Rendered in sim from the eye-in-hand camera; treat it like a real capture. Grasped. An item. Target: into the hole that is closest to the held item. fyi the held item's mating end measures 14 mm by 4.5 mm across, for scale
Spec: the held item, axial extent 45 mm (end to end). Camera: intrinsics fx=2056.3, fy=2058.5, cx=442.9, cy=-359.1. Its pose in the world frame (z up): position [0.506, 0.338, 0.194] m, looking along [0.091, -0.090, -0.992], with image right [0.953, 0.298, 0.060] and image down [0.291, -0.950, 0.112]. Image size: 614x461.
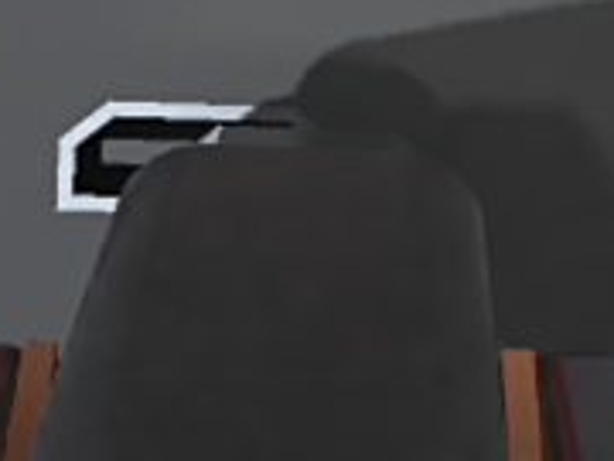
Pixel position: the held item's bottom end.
(306, 166)
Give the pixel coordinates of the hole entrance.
(199, 159)
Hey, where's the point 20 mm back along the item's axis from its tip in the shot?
(288, 324)
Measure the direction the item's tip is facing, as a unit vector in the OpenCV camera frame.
[-0.02, -0.11, 0.99]
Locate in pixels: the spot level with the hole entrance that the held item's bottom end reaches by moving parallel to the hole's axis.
(307, 146)
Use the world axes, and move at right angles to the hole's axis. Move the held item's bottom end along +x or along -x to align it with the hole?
-x
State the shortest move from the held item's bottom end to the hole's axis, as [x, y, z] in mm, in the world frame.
[-5.7, -2.4, 0.0]
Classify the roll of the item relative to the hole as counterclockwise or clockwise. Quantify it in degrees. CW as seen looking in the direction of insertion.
1° counterclockwise
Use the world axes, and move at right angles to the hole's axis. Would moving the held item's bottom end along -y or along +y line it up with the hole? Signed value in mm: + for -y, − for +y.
2.4
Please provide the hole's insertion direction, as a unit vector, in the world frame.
[0.00, 0.00, -1.00]
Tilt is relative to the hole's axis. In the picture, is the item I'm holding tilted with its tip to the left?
No
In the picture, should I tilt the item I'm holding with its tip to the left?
Yes
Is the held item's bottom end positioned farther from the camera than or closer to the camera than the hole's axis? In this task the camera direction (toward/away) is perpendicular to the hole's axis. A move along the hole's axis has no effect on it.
closer
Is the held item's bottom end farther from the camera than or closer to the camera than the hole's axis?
closer
